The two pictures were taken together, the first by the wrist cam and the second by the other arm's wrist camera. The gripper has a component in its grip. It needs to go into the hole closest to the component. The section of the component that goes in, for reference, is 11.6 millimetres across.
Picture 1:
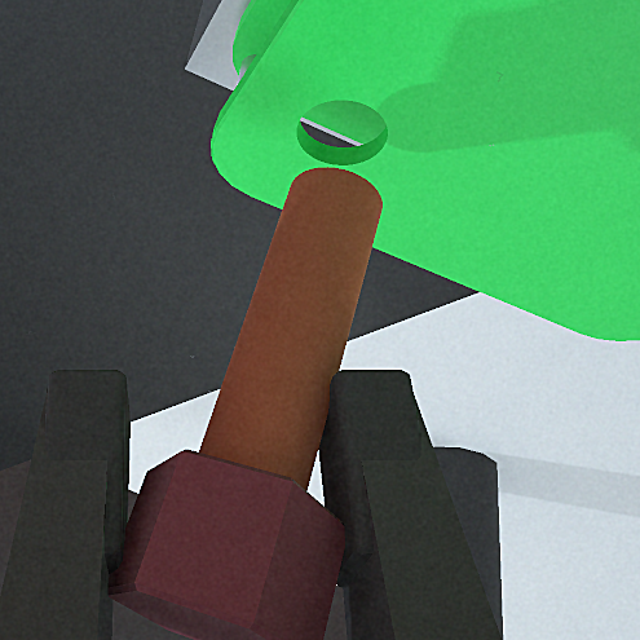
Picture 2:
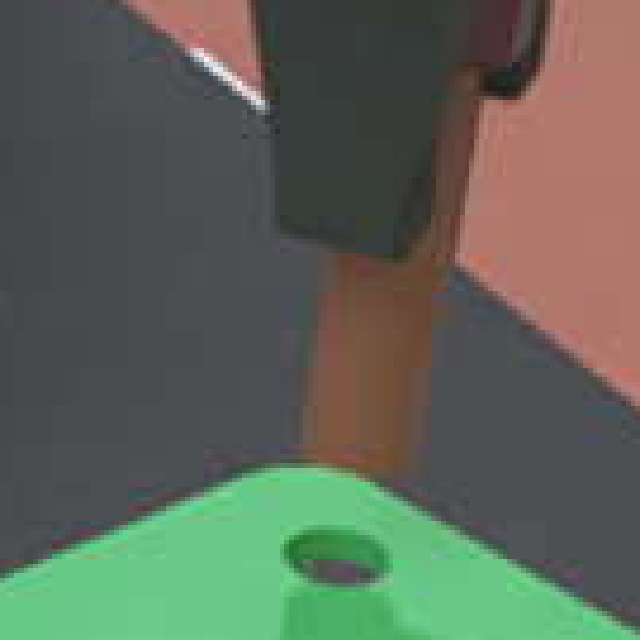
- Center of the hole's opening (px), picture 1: (341, 134)
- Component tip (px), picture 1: (335, 199)
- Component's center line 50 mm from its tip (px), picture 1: (212, 602)
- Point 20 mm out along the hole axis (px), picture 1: (328, 254)
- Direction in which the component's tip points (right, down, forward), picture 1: [0.33, -0.81, 0.48]
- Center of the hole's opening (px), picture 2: (336, 557)
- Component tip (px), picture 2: (357, 456)
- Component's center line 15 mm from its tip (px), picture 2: (380, 310)
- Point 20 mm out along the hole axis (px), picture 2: (362, 382)
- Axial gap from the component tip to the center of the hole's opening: 12 mm
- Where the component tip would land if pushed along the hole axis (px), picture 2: (342, 559)
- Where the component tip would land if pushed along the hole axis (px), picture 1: (342, 130)
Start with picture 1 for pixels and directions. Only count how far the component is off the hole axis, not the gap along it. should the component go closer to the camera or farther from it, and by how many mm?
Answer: farther from the camera, 1 mm
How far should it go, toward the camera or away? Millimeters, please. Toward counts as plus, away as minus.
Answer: -1 mm
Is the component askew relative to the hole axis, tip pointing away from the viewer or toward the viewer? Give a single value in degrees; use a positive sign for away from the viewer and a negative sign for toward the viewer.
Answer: -2
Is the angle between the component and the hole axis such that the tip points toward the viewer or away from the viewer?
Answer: Toward
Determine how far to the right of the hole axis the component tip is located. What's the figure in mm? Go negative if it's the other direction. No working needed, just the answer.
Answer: 0
